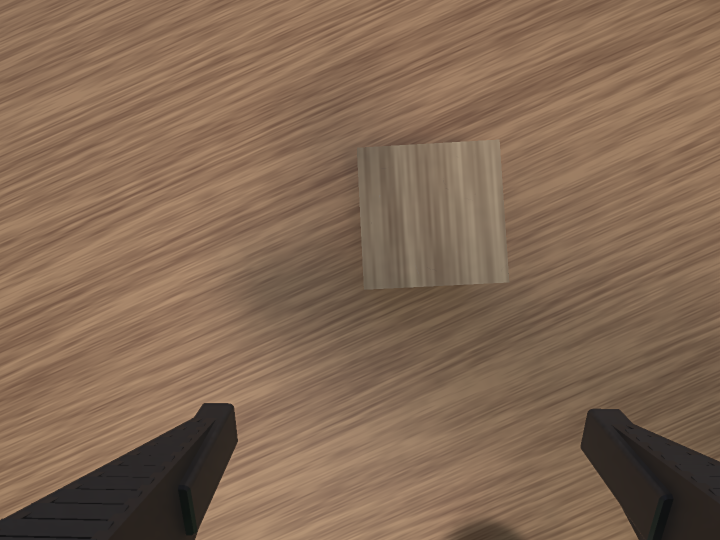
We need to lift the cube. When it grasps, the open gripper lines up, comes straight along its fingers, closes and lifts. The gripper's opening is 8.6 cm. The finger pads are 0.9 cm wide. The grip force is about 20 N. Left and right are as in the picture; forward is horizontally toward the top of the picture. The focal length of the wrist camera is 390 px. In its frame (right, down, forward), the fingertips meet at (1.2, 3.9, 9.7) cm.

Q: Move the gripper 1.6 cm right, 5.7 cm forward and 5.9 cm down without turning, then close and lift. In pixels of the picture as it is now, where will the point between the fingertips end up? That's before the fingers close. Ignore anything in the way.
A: (430, 231)

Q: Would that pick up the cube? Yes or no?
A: Yes
